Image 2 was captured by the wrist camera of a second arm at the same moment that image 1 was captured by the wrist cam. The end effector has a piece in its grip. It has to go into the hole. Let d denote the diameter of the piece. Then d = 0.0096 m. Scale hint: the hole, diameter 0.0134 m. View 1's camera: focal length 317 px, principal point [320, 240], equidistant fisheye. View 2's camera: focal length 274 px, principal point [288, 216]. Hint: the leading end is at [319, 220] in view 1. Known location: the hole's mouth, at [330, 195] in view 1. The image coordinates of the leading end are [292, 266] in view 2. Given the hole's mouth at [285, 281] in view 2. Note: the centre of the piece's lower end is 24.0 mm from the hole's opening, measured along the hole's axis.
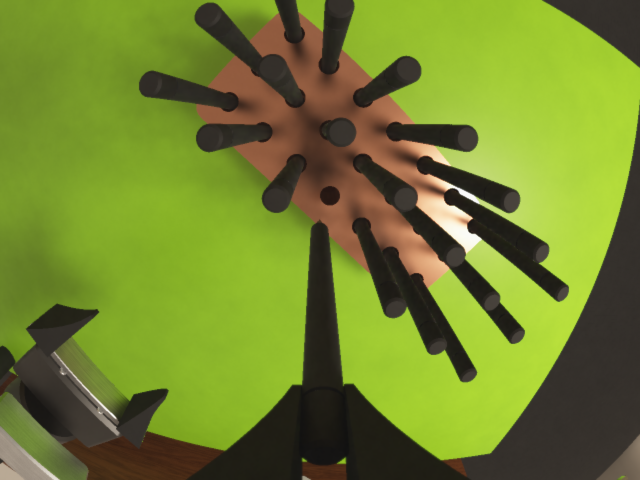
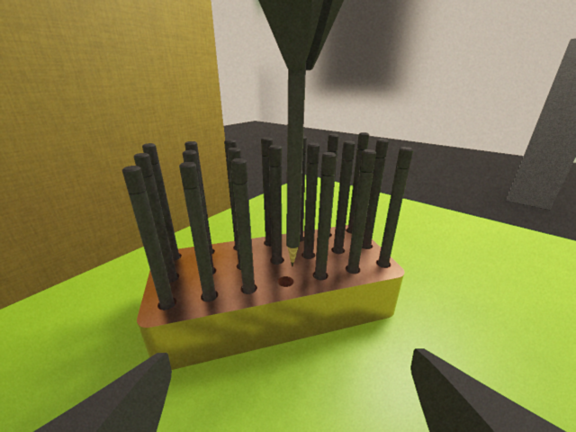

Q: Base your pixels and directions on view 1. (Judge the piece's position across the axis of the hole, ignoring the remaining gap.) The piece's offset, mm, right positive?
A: -7.2 mm
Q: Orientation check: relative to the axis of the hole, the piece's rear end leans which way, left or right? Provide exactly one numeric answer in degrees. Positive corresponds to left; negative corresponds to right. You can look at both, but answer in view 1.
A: 0
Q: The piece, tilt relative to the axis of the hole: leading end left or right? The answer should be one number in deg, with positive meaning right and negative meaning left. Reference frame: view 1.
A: 0
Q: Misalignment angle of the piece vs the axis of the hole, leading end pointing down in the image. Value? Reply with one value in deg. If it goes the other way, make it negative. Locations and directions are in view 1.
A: 0
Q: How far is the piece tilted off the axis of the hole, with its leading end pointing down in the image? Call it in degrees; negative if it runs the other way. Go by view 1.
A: 0
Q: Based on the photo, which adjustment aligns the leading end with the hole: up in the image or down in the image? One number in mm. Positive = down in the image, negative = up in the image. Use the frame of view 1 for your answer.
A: -9.8
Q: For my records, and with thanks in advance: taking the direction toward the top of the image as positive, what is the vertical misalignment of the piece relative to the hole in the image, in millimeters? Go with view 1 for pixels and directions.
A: -9.8 mm
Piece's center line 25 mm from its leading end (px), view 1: [319, 234]
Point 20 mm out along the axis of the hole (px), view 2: [285, 261]
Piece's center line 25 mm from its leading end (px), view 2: [292, 238]
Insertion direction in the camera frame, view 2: [0.00, 0.89, 0.46]
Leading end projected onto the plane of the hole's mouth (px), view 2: [291, 290]
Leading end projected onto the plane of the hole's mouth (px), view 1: [319, 210]
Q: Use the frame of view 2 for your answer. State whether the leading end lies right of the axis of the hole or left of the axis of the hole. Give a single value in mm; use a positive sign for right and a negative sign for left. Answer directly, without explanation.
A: 5.0
